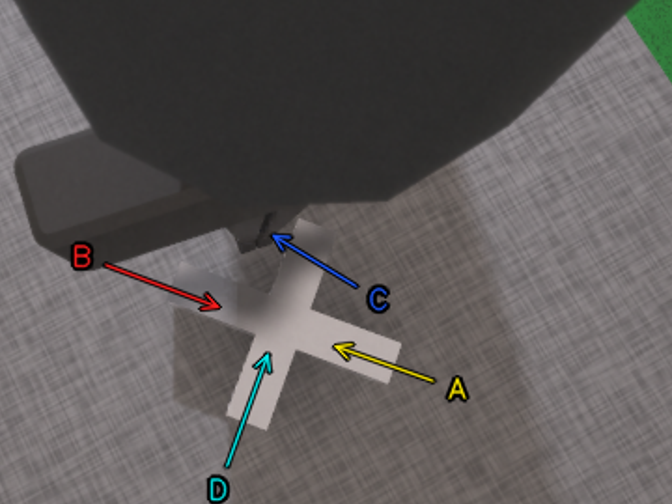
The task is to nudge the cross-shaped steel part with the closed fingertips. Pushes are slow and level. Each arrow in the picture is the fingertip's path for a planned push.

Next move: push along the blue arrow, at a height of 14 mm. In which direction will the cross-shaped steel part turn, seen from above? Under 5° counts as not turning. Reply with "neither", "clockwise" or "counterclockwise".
counterclockwise

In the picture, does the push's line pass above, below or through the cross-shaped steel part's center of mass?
Above it

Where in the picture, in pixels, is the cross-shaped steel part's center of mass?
[280, 323]

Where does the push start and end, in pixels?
From [356, 286] to [273, 235]
